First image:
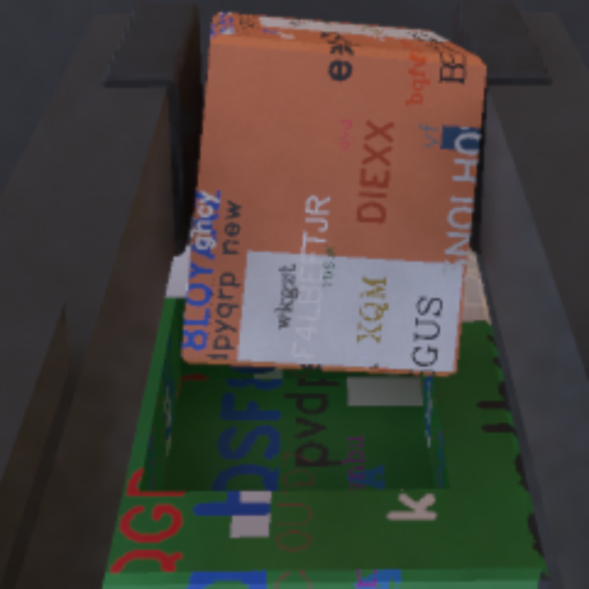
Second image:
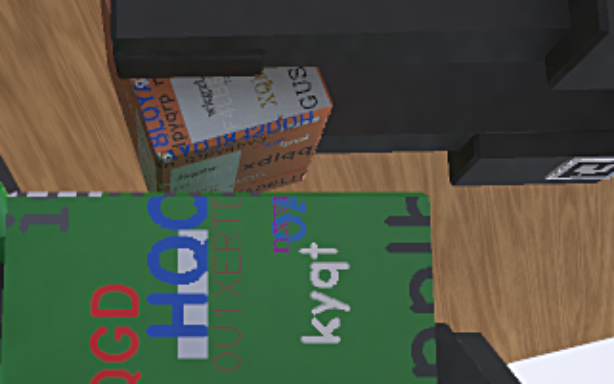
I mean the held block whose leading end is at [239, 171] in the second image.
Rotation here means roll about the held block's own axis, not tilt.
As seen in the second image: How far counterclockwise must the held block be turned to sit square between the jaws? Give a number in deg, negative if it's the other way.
5.2
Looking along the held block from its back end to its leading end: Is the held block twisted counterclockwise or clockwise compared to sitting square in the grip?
Counterclockwise
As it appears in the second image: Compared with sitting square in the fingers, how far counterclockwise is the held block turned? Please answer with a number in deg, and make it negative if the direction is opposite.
-5.2
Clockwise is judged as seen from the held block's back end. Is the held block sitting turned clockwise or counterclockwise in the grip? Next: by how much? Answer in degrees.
Counterclockwise, 5.2 deg
